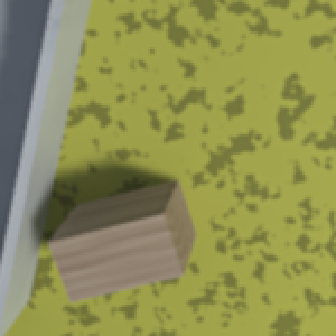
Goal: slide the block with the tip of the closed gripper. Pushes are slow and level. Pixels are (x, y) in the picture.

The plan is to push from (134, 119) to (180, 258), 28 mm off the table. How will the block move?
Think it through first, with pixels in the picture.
In the picture, it goes mostly down.
The center of mass is at (127, 238). Projected to the push's height, it's at (120, 250).
The push's line passes right of the center of mass.
Pushing down, right of the center of mass, turns it clockwise.
Answer: It slides, and turns clockwise by about 60° (seen from above).
